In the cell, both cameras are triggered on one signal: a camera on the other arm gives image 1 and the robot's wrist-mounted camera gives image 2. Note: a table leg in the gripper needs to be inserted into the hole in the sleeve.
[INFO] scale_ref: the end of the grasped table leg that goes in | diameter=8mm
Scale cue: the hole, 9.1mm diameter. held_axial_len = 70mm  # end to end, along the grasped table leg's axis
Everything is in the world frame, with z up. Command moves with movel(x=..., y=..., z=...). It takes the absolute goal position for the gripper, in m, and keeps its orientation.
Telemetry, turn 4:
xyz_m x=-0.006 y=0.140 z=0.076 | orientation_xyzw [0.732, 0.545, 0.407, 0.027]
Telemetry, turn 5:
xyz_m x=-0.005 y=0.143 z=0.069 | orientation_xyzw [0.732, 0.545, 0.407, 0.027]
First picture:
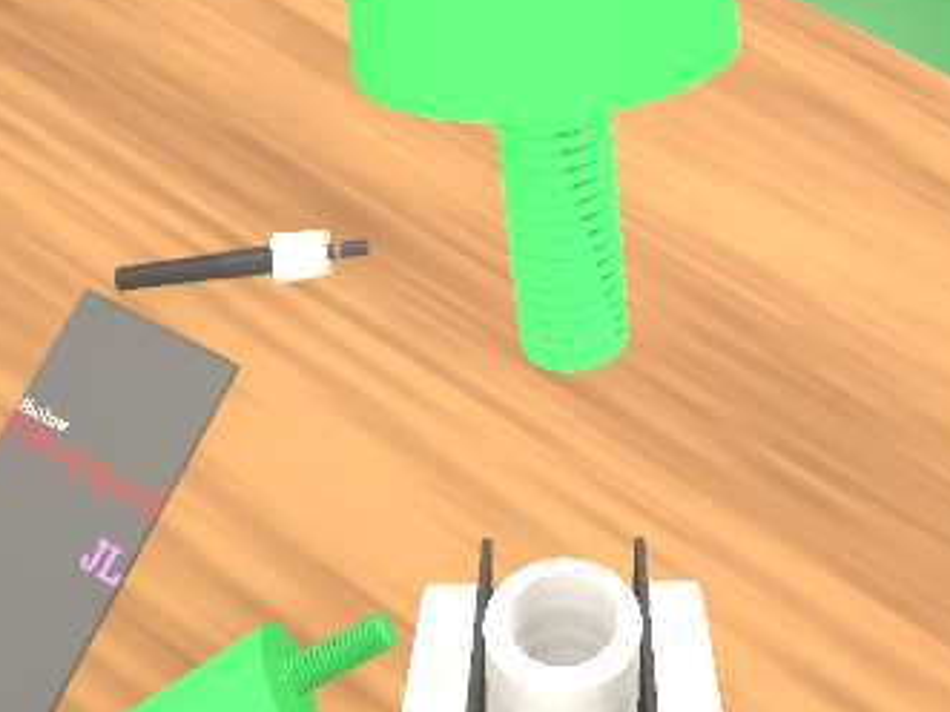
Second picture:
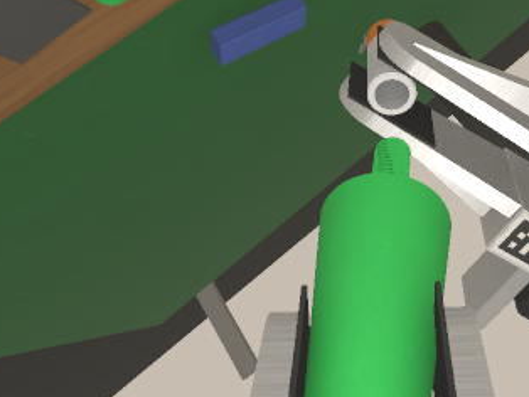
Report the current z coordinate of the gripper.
0.069

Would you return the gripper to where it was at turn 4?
movel(x=-0.006, y=0.140, z=0.076)

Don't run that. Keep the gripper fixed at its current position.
movel(x=-0.005, y=0.143, z=0.069)
